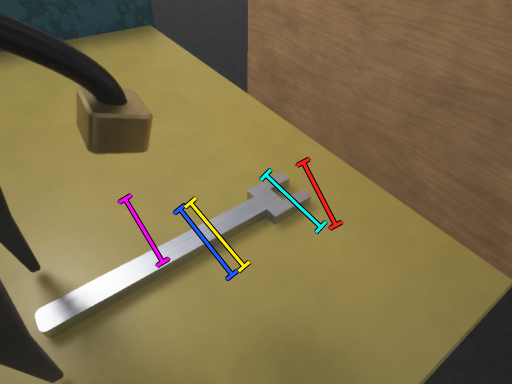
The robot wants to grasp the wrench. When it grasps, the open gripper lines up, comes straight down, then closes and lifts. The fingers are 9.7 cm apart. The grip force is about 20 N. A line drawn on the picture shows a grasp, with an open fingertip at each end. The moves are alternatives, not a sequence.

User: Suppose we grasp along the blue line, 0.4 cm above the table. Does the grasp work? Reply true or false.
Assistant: true

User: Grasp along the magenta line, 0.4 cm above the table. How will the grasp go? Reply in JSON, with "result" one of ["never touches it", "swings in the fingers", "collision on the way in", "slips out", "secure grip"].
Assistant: {"result": "collision on the way in"}

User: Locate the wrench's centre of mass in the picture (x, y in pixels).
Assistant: (203, 237)
